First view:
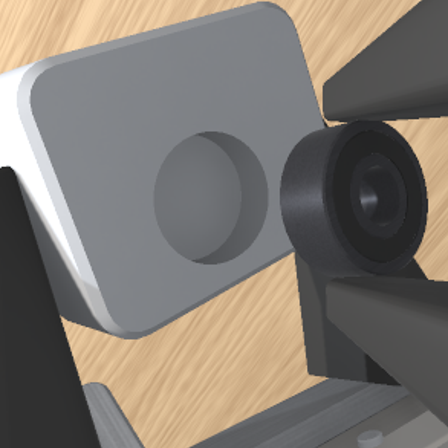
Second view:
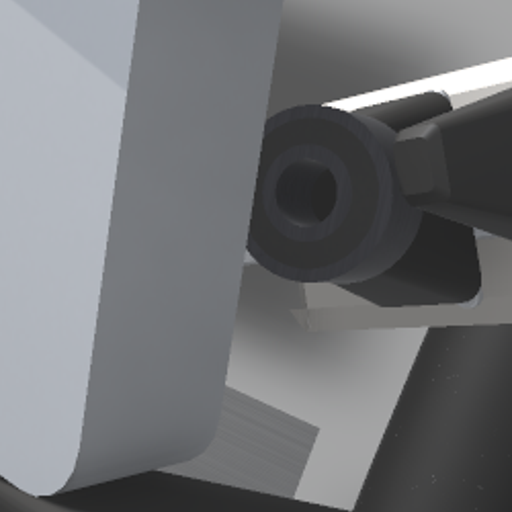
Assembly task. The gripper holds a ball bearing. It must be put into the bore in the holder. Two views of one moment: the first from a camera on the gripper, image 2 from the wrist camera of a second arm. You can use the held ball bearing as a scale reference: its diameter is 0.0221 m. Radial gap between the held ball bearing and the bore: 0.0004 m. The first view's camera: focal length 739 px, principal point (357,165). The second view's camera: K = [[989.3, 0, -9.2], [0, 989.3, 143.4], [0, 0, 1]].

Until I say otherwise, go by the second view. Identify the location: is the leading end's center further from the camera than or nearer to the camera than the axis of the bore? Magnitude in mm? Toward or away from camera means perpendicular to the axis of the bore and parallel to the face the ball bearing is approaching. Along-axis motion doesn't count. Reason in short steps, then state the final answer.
The second view: leading end at (305,192), bore at (141,161)
The first view: leading end at (336,202), bore at (214,197)
Let g be the gap along the axis, d the offset away from the second view's camera, and s the offset downward in the second view
s ≈ 3.7 mm
In the second view it looks 20.2 mm out along the axis: 0.7 g - 0.71 d + 0.02 s = 20.2
In the first view it looks 0.4 mm across the axis (down is positive): -0.98 d - 0.2 s = 0.4
Solving: g = 27.6 mm, d = -1.2 mm
Final answer: nearer, 1.2 mm
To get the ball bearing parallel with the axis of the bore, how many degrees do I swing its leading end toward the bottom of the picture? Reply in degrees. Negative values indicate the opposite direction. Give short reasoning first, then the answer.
Leading end at (305,192)
10 mm back along its center line: (345,198)
If it were straight, that would be at (352,192)
The difference has a component of 6.4 px toward the bottom of the picture
At about 7.67 px/mm, that's 6.4 / 7.67 = 0.8 mm
Its back end leans asin(0.8 / 10) = 5° that way, so its leading end points toward the top of the picture
Final answer: +5
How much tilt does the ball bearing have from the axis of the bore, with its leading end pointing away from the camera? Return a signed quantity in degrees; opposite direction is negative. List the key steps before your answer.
Leading end at (305,192)
10 mm back along its center line: (345,198)
If it were straight, that would be at (352,192)
The difference has a component of 7.2 px further from the camera
At about 6.8 px/mm, that's 7.2 / 6.8 = 1.1 mm
Its back end leans asin(1.1 / 10) = 6° that way, so its leading end points nearer to the camera
Final answer: -6
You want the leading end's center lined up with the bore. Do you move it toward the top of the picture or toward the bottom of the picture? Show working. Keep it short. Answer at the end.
Leading end at (305,192), bore at (141,161)
Gap along the axis ≈ 27.4 mm
Pushed straight in, it lands at (149,194)
Its miss has a component of 33.9 px toward the bottom of the picture
Scale that way ≈ 9.26 px/mm
Offset = 33.9 / 9.26 = 3.7 mm
Final answer: up
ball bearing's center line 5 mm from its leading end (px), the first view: (361,198)
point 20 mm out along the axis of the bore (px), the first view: (285,198)
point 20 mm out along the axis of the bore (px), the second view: (259,162)
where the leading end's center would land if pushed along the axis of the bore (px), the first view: (233,200)
